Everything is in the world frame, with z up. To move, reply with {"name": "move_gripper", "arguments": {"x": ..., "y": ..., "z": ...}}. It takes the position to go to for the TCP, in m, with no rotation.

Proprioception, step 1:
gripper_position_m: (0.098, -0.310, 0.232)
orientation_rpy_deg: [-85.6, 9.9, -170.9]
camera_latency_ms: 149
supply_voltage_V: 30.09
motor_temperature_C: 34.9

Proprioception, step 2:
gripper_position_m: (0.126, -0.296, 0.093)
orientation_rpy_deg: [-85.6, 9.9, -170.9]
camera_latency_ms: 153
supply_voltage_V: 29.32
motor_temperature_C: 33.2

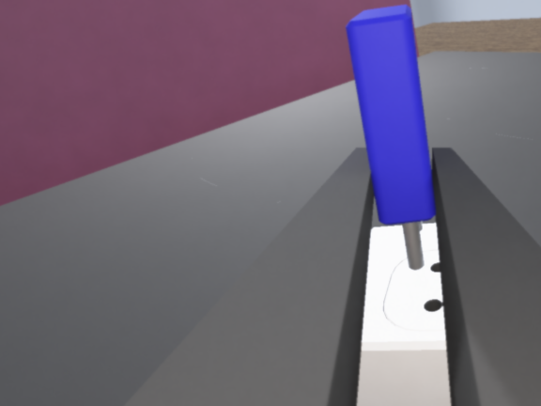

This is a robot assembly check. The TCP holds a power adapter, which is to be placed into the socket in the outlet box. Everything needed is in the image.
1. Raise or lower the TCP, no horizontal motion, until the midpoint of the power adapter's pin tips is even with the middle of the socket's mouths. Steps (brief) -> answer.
Now at (0.126, -0.296, 0.093)
Move by (0.000, 0.000, -0.024)
x: 0.126 + 0.000 = 0.126
y: -0.296 + 0.000 = -0.296
z: 0.093 - 0.024 = 0.069
Answer: {"name": "move_gripper", "arguments": {"x": 0.126, "y": -0.296, "z": 0.069}}
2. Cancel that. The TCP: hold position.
{"name": "move_gripper", "arguments": {"x": 0.126, "y": -0.296, "z": 0.093}}
